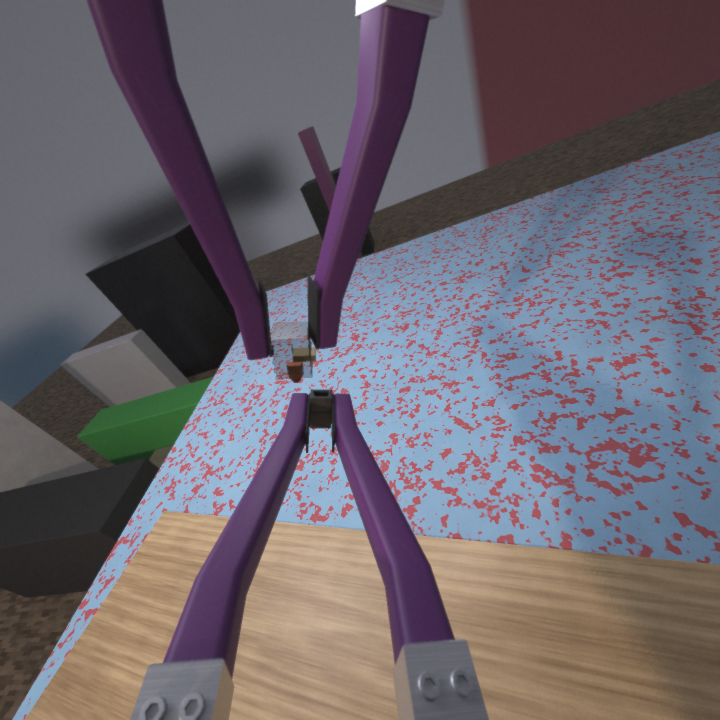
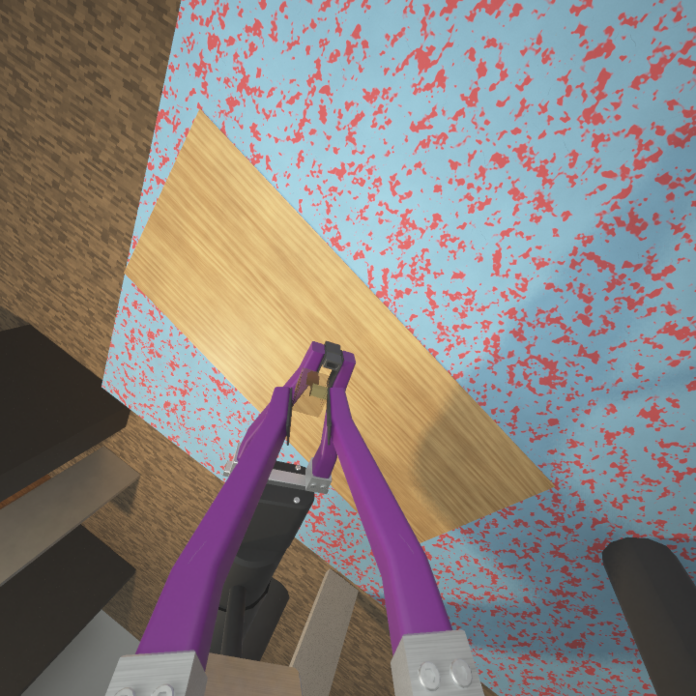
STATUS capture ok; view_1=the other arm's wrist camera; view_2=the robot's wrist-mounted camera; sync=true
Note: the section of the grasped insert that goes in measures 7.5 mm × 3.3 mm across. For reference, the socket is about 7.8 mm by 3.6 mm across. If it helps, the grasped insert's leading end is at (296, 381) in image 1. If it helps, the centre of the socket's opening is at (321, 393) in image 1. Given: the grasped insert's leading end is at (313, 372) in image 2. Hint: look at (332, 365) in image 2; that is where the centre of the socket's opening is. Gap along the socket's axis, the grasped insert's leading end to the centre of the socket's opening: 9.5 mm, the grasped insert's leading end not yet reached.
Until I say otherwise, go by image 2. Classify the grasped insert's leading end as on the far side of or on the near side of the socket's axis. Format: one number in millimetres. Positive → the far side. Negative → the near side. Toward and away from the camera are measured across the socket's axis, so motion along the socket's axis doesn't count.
-2.3

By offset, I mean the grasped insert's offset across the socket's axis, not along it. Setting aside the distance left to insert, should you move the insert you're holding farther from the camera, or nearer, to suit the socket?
Farther

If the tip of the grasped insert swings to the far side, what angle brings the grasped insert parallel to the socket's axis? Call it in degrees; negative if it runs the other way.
-1
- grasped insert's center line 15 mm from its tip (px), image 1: (293, 356)

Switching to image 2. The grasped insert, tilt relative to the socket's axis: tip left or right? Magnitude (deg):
4° right
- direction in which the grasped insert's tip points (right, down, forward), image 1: [-0.02, 0.79, 0.61]

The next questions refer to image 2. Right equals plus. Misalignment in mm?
-11.8 mm
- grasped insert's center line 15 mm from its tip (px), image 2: (311, 388)
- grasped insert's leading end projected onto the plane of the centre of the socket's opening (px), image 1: (297, 396)
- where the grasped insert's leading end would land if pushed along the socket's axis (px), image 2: (313, 363)
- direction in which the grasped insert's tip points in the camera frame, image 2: [-0.01, -0.53, 0.85]
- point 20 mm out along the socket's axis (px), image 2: (333, 386)
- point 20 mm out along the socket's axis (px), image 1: (321, 362)

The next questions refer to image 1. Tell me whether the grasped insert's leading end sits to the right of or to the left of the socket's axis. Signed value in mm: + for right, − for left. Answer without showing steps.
-11.9

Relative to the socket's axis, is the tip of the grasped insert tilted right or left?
right

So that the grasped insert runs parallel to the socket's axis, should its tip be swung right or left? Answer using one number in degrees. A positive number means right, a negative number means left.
-4
